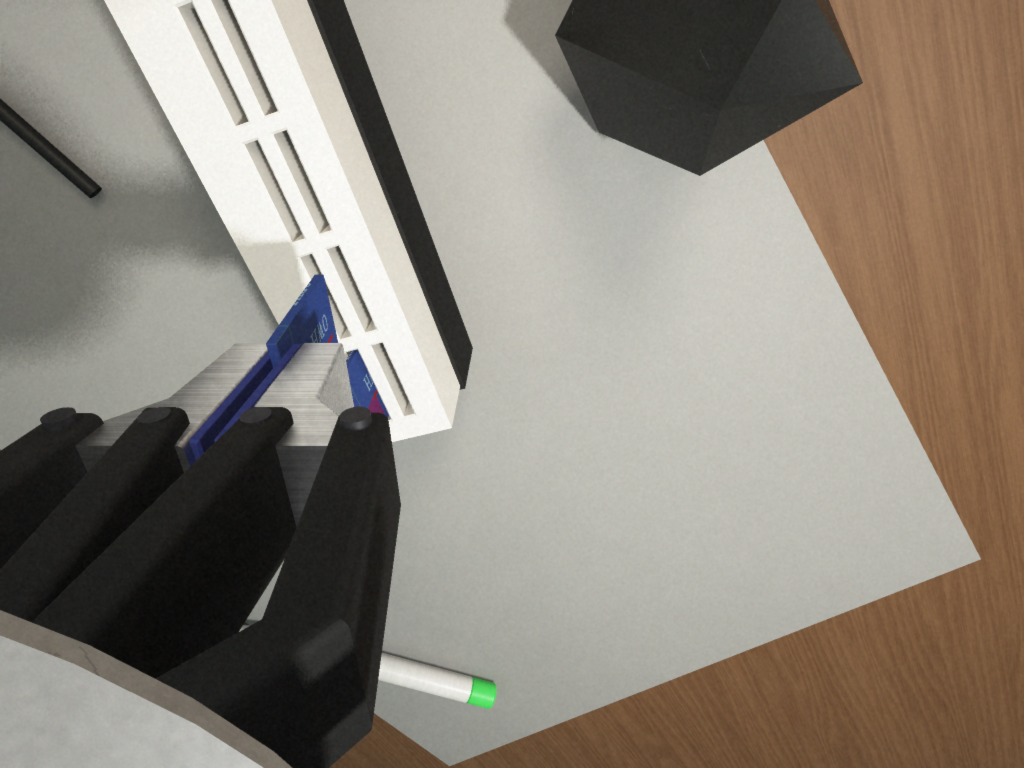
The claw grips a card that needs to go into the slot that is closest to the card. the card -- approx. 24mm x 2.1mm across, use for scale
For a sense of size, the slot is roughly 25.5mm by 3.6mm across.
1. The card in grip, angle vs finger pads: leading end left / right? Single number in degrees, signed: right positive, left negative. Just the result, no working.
-1

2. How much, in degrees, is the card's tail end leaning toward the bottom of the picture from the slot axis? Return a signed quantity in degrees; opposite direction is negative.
4

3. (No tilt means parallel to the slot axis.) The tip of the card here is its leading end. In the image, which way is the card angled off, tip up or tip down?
Tip up

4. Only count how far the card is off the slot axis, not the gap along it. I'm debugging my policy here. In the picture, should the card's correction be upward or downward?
Downward

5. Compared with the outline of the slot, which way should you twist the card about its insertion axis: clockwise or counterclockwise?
Twist it counterclockwise.

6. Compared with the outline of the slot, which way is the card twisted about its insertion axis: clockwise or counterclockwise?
It's twisted clockwise.
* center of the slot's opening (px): (351,291)
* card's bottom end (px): (329,320)
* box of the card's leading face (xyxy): [314, 273, 342, 362]
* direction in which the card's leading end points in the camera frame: [0.02, -0.55, 0.83]
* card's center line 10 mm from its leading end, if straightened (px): (316,338)
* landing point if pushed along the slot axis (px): (352,287)
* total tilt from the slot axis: 4 degrees
